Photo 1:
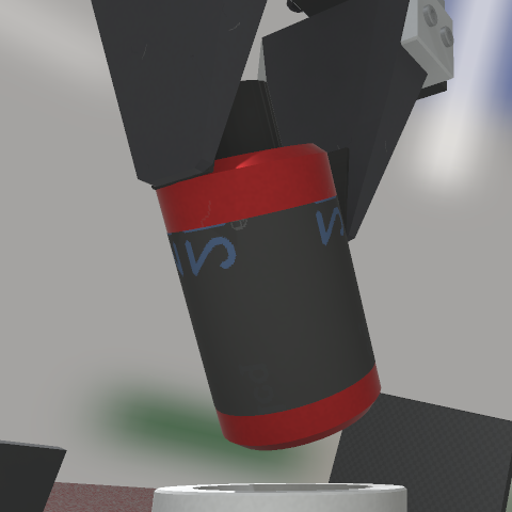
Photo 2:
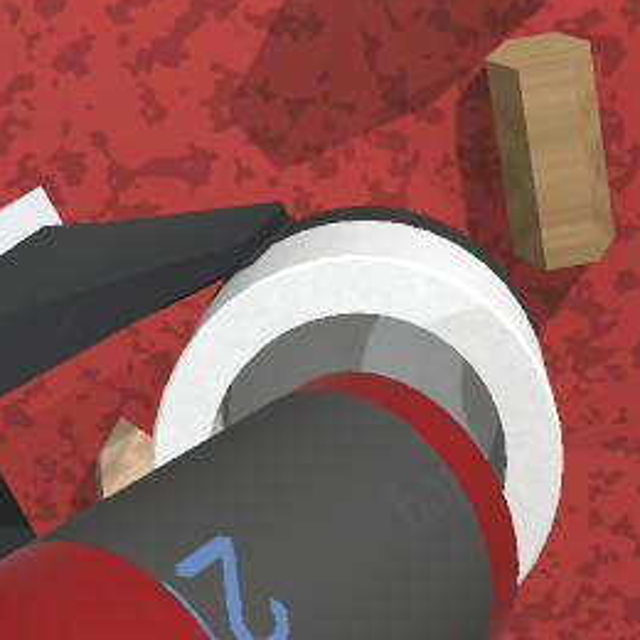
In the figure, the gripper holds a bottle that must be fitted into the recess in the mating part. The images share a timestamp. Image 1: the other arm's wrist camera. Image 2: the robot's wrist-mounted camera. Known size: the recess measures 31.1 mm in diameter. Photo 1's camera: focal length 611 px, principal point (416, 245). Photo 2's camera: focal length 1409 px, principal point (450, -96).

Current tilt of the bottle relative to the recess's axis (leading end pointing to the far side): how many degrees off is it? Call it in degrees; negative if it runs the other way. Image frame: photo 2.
-6
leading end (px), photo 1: (305, 414)
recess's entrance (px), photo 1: (285, 486)
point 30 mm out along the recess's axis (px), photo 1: (296, 319)
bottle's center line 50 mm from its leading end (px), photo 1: (239, 150)
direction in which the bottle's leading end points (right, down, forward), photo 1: [0.21, 0.97, 0.15]
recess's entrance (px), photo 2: (357, 462)
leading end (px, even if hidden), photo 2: (387, 520)
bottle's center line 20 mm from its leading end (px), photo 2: (260, 622)
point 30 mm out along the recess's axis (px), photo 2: (339, 602)
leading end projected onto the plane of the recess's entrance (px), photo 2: (391, 468)
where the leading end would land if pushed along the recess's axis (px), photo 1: (301, 486)
